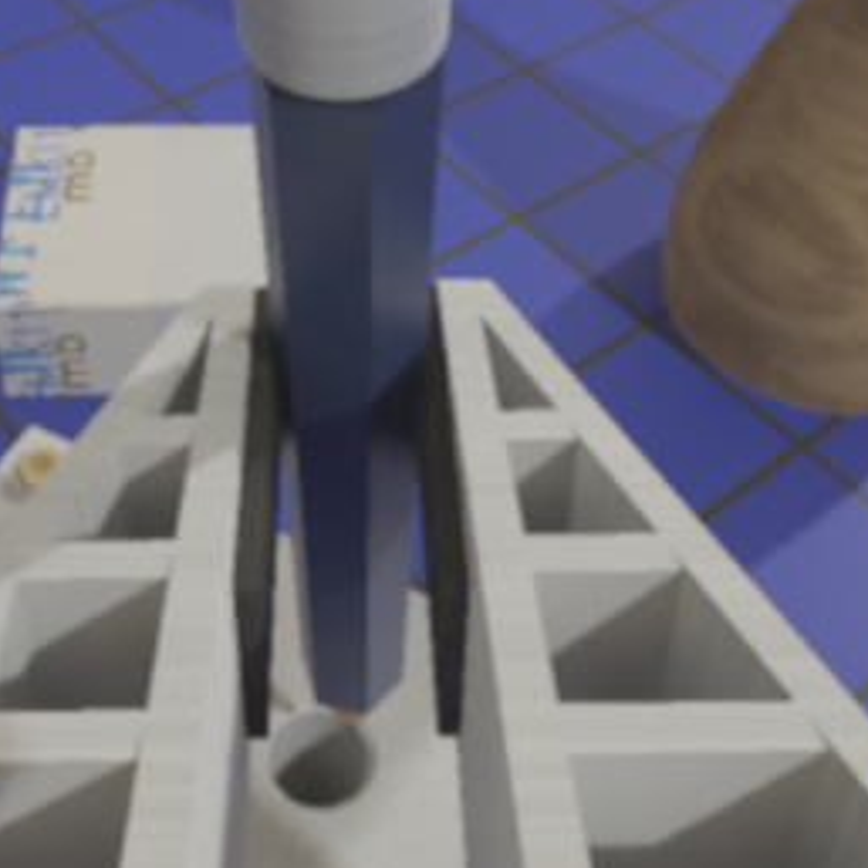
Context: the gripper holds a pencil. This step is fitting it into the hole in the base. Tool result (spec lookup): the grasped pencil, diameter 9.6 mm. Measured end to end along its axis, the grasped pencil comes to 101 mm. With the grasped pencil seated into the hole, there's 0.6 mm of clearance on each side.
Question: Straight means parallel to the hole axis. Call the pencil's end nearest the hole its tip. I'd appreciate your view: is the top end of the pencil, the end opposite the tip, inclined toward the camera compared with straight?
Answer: Yes
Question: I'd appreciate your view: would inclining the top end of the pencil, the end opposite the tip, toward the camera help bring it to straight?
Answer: No
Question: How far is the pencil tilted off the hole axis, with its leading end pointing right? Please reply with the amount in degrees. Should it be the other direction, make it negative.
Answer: 3
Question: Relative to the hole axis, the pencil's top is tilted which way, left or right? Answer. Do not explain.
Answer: Left
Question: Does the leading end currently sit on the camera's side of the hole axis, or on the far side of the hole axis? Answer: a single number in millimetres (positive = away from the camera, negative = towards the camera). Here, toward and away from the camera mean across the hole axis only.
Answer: -0.1
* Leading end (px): (352, 726)
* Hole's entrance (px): (318, 754)
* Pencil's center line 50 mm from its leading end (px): (349, 479)
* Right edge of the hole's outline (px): (369, 759)
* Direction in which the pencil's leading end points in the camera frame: [0.01, 0.59, 0.81]
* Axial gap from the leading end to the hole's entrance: 7.2 mm
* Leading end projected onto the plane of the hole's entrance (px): (349, 758)
